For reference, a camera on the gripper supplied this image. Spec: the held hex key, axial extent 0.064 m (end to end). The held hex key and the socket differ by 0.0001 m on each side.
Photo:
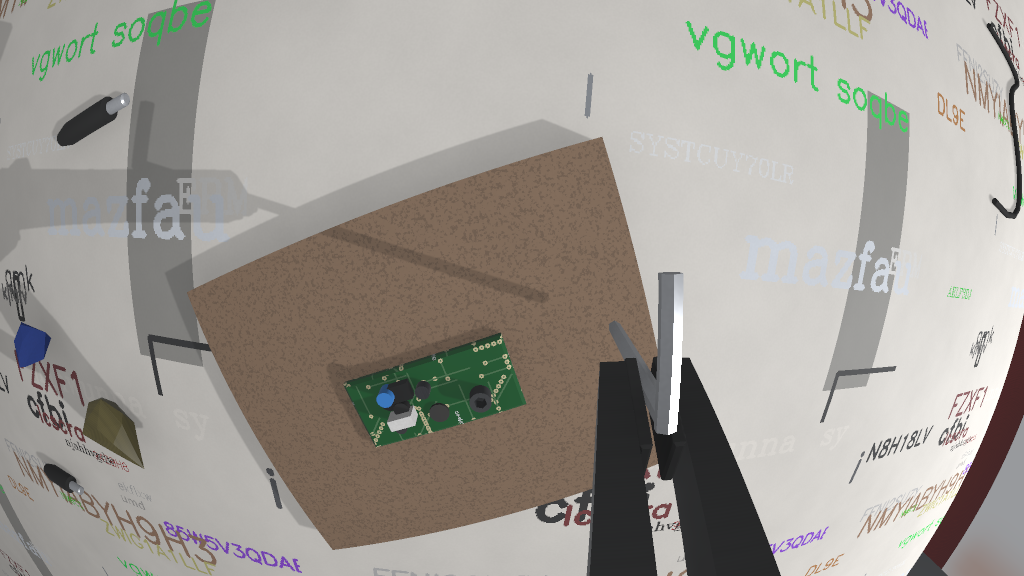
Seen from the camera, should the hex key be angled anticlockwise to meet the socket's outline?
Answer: Yes
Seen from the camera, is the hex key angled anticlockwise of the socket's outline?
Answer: No
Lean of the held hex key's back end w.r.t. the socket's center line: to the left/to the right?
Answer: Left
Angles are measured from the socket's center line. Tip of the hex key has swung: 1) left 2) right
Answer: 2
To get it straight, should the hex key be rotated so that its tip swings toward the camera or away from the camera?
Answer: Toward the camera
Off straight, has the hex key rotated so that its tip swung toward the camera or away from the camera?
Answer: Away from the camera
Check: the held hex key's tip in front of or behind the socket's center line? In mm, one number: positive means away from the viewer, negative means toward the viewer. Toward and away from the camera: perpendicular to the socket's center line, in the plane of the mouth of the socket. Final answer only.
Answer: -9
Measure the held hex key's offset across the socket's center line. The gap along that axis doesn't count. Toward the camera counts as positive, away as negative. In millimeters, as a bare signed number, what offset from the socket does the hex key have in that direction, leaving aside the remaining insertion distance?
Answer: 9
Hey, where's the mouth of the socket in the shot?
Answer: (480, 402)
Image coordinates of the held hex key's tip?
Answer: (614, 326)
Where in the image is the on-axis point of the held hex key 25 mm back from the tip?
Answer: (628, 350)
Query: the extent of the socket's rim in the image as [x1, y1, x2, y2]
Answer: [474, 397, 486, 408]
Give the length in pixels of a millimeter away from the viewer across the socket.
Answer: 3.0
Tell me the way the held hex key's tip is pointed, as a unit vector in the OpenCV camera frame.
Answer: [0.08, -0.12, 0.99]
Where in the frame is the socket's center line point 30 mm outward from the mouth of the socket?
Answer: (481, 462)
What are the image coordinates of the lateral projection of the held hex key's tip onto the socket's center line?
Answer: (480, 405)
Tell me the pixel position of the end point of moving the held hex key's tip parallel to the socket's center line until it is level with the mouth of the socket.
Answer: (612, 325)
